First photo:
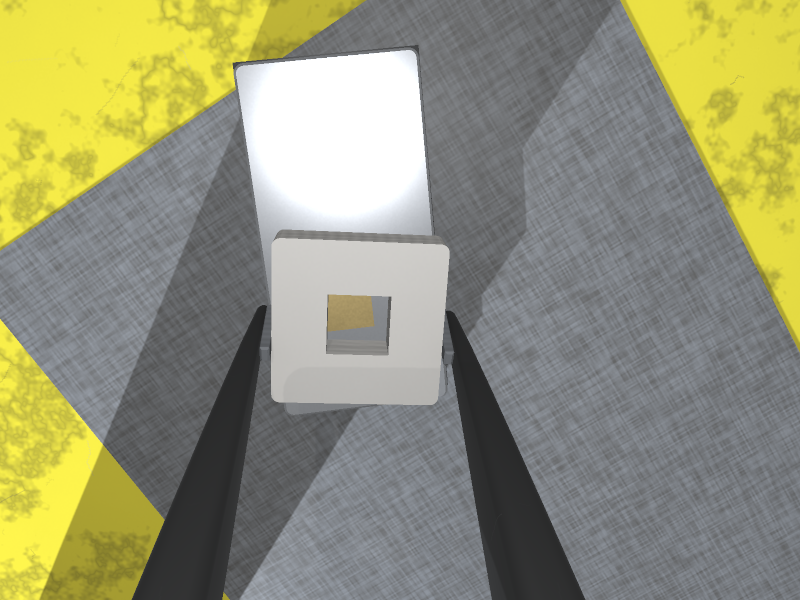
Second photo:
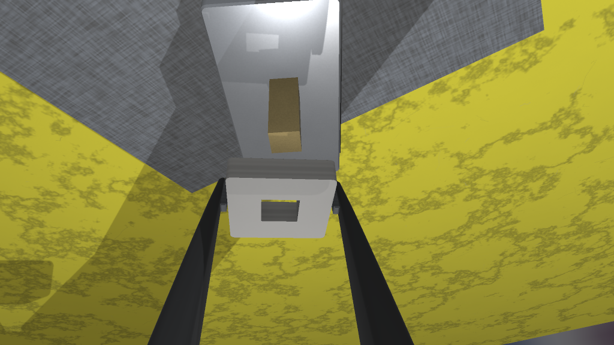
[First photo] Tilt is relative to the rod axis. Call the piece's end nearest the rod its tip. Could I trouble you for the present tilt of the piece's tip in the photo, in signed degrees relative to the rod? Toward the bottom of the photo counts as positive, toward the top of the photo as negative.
-3.4°

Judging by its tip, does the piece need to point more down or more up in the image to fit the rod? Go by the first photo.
down

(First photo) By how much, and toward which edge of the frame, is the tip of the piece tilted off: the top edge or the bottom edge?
3.4° toward the top edge

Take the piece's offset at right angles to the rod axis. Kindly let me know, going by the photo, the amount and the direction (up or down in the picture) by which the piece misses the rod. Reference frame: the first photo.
Up, 4 mm

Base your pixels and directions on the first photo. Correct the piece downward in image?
Yes

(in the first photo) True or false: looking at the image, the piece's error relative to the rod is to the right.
True

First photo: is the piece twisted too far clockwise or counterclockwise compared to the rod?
clockwise

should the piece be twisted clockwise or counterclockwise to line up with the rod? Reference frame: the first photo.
counterclockwise
